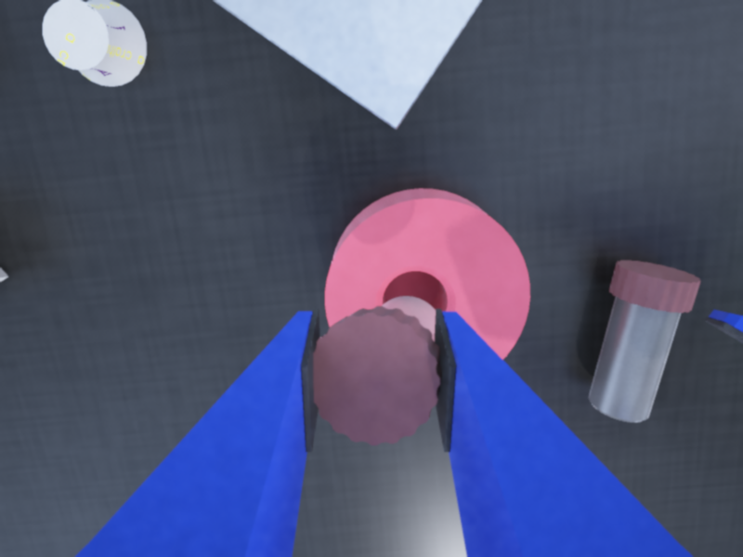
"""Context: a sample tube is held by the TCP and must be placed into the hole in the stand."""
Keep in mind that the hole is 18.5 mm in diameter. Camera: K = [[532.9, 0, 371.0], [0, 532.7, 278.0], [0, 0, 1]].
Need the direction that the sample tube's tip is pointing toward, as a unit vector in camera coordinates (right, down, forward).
[0.19, -0.08, 0.98]
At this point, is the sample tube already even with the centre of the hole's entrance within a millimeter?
no
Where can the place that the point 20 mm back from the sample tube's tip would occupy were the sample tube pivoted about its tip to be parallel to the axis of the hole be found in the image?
(413, 366)
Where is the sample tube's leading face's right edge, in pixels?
(439, 326)
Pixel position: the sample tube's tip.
(407, 331)
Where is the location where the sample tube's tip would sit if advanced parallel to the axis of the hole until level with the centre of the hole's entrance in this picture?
(403, 308)
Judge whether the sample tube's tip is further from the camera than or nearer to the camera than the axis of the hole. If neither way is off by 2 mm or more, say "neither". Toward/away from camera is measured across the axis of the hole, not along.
neither
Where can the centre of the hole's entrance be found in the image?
(415, 304)
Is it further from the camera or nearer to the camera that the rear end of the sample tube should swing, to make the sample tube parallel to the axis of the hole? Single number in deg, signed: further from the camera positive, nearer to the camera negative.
14
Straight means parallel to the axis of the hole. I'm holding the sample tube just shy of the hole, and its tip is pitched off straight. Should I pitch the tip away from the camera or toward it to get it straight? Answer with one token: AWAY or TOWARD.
TOWARD
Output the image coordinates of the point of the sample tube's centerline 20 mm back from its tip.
(395, 347)
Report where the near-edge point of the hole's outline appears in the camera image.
(409, 273)
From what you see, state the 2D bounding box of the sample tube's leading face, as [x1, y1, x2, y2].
[375, 299, 439, 363]
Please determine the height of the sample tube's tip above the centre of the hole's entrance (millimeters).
16.7
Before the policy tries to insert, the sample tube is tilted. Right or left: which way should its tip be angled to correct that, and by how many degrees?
Left, 8 degrees
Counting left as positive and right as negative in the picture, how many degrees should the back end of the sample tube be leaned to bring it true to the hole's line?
-8°
